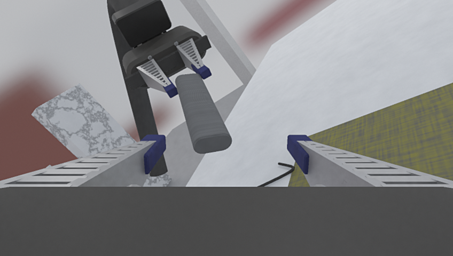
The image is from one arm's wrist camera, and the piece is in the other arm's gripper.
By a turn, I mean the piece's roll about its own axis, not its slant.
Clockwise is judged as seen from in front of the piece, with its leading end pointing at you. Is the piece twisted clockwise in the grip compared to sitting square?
Yes
